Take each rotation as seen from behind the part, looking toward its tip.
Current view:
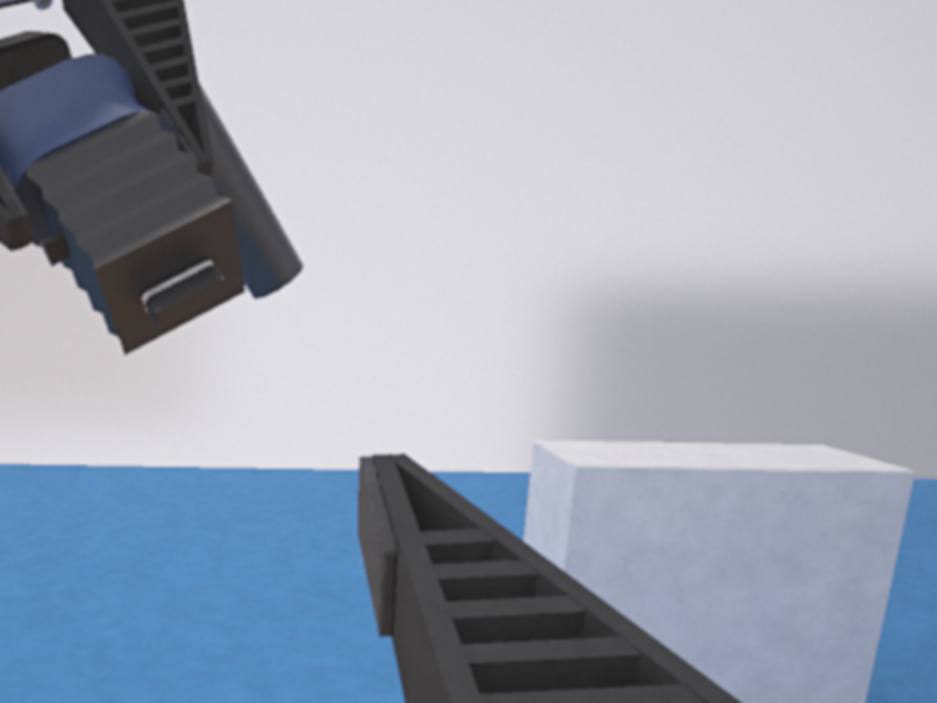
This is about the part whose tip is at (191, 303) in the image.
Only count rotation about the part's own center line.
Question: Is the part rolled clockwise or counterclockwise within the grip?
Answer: Clockwise
